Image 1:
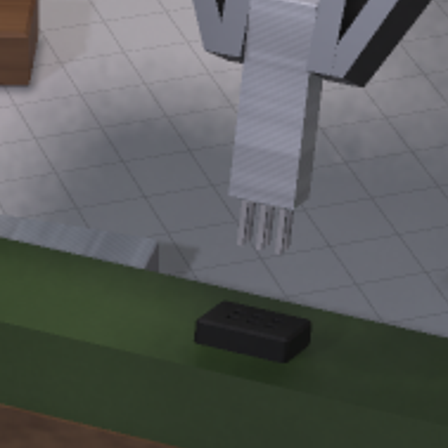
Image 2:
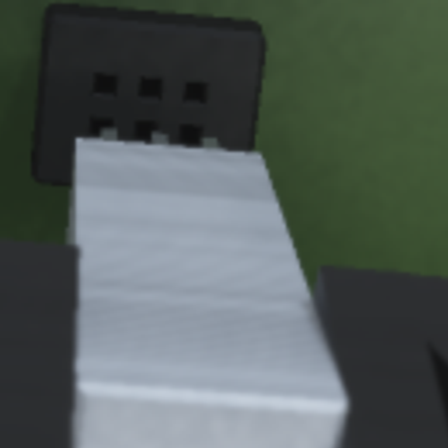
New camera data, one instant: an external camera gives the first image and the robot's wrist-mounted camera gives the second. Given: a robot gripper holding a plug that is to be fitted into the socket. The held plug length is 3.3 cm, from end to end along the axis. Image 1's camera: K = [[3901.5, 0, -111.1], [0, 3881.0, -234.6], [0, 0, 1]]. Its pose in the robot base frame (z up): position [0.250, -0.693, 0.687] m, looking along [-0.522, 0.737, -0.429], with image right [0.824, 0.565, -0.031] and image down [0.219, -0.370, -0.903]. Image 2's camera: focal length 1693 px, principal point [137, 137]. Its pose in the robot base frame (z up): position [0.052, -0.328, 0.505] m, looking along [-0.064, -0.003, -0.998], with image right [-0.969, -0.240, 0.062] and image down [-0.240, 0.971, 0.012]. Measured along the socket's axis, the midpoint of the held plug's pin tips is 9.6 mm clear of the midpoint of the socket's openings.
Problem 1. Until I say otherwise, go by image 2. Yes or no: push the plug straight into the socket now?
Yes. It's lined up and straight, so slide it straight in.
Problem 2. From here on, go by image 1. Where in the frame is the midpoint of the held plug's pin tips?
[263, 246]
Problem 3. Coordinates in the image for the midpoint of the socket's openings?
[254, 318]
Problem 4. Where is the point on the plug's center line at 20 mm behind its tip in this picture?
[280, 94]
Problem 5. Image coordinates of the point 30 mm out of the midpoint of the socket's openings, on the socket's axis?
[280, 91]
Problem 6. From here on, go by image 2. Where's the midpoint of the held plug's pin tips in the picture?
[155, 164]
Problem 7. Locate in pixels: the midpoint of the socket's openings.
[148, 111]
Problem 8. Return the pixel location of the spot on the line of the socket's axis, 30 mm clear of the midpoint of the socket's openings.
[180, 325]
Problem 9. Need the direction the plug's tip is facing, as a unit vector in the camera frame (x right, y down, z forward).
[-0.04, -0.29, 0.96]
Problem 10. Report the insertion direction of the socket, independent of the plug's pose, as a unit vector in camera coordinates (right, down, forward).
[-0.04, -0.29, 0.95]
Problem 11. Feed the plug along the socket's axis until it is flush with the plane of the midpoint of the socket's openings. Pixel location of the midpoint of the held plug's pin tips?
[147, 111]
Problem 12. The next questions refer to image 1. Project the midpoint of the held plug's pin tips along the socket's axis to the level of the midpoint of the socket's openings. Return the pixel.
[254, 318]
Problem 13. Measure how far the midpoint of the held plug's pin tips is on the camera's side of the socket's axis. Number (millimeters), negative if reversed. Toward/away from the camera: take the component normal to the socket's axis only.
0.0
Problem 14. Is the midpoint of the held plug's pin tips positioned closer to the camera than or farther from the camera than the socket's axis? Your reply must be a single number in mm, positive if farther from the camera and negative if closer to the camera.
0.0
